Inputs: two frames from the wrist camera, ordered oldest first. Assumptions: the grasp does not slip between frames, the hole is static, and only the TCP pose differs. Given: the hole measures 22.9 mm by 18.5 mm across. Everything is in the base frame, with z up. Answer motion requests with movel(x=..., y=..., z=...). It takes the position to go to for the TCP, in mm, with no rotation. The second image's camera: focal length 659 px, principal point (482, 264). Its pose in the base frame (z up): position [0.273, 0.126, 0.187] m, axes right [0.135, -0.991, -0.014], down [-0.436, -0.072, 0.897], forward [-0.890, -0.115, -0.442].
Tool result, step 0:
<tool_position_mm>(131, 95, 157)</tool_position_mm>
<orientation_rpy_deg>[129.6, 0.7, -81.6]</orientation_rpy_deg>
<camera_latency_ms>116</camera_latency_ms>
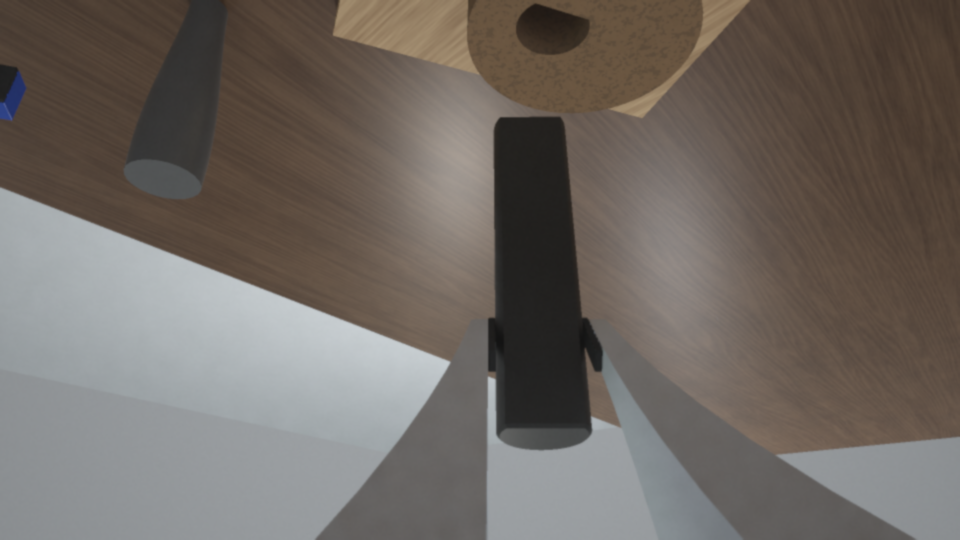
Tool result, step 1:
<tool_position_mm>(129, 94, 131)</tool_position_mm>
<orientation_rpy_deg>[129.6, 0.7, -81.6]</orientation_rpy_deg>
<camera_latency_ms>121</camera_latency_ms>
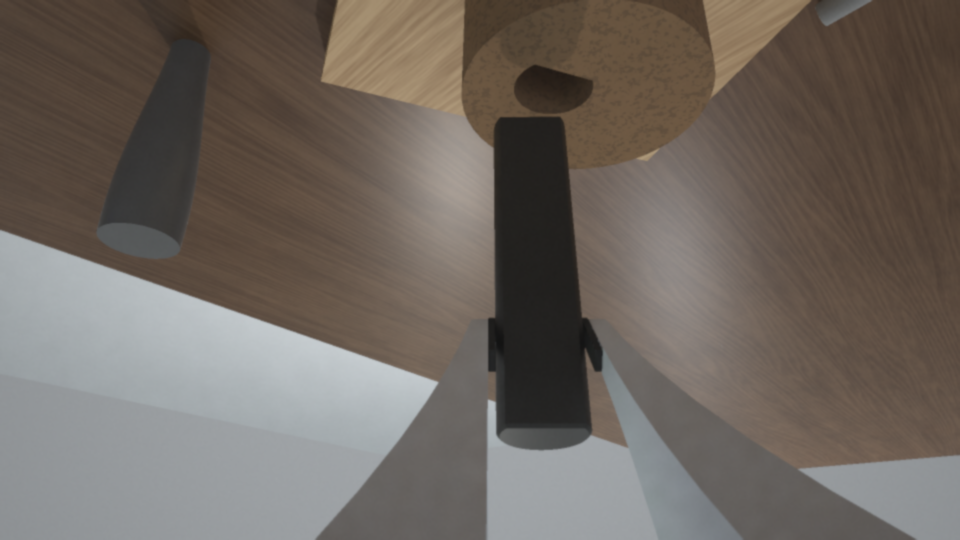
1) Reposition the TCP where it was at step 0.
movel(x=131, y=95, z=157)
